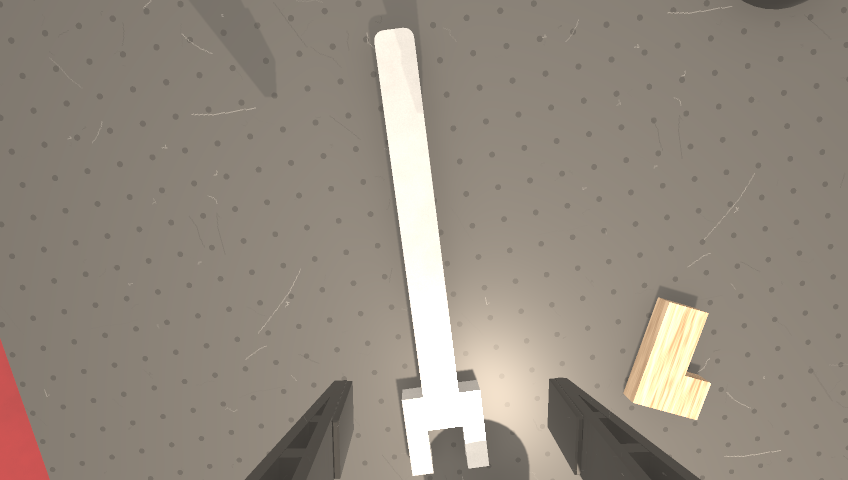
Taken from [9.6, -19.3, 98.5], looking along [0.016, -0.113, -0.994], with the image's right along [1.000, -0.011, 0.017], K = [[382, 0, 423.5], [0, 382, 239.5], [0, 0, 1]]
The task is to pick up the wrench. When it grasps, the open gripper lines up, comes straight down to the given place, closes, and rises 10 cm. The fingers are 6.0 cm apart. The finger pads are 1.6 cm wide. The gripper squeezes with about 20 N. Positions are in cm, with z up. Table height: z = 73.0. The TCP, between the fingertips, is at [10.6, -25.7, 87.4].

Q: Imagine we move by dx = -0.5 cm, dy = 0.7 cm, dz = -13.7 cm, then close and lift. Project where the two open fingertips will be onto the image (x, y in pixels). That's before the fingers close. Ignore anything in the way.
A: [380, 283] and [471, 282]

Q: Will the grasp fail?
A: No
